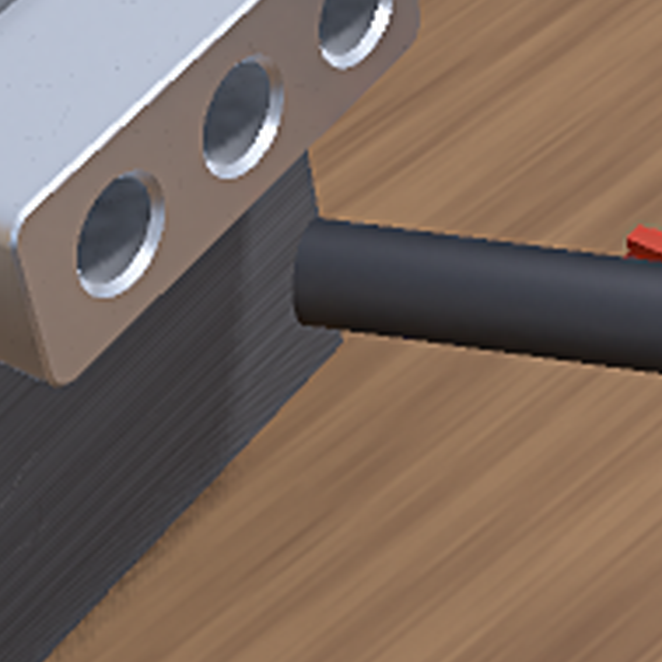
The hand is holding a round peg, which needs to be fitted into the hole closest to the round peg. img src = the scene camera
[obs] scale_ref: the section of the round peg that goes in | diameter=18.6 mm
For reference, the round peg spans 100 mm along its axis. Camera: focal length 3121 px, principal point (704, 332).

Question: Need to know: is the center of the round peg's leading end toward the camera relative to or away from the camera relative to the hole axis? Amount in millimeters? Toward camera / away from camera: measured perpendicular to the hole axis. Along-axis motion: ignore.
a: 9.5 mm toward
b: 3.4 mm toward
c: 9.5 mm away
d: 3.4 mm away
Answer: a
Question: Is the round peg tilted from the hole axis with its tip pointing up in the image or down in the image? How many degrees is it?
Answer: Down, 14°
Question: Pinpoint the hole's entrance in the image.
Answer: (121, 234)
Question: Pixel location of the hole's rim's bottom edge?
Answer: (98, 287)
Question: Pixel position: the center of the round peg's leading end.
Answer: (311, 271)
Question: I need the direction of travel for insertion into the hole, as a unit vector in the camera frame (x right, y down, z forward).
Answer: [-0.85, -0.34, 0.40]
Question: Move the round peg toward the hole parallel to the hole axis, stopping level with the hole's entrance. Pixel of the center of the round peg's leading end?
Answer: (107, 187)
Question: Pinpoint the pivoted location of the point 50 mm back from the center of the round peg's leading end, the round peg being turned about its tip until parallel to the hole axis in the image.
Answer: (556, 372)
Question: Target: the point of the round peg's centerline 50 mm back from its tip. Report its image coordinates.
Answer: (595, 309)
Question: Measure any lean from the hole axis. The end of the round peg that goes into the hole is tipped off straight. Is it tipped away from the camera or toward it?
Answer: toward
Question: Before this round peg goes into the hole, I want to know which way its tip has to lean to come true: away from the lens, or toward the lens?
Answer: Away from the lens
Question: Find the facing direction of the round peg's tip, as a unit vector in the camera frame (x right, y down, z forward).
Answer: [-0.97, -0.13, 0.20]
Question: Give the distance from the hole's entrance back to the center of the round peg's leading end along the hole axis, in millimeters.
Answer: 44.6 mm
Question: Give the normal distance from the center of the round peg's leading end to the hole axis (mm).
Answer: 11.6 mm
